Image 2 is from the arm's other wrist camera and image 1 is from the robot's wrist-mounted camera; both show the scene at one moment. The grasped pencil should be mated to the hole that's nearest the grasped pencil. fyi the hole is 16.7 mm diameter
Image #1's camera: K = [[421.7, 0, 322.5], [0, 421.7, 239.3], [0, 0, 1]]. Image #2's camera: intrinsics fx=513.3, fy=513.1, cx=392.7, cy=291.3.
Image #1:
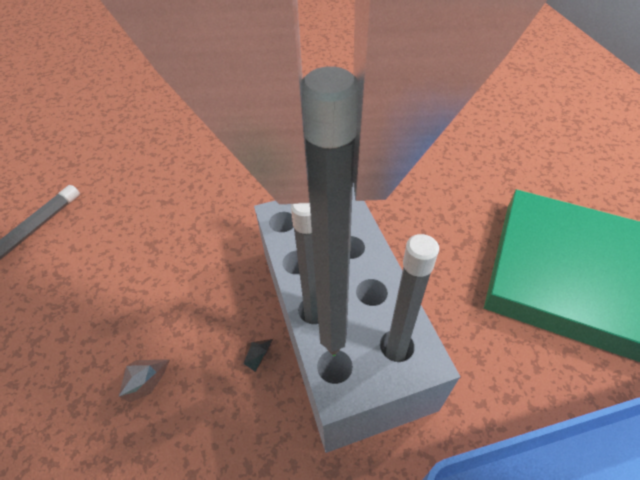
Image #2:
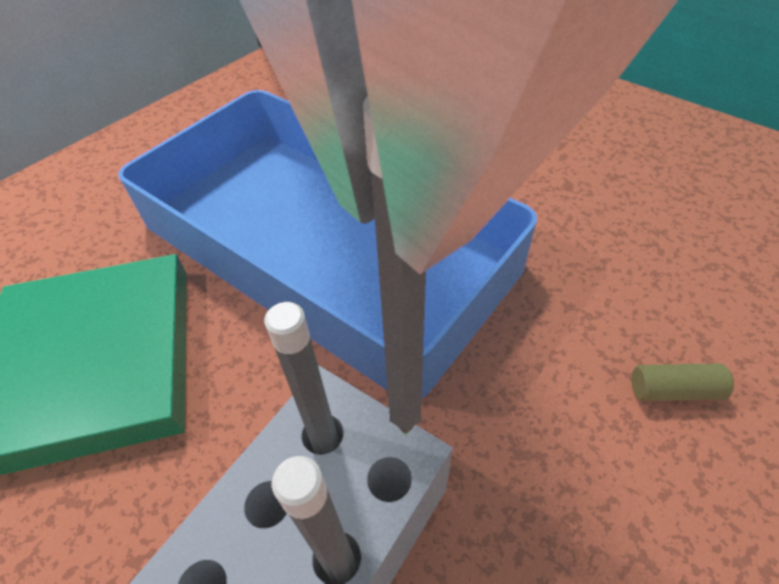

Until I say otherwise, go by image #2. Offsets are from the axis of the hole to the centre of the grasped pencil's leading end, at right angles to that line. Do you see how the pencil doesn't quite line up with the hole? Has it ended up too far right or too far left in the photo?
It's ended up too far right.
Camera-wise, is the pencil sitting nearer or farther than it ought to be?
farther
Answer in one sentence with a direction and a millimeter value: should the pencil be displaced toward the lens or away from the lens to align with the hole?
It should be displaced 4.1 mm toward the lens.
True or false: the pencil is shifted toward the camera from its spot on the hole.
False
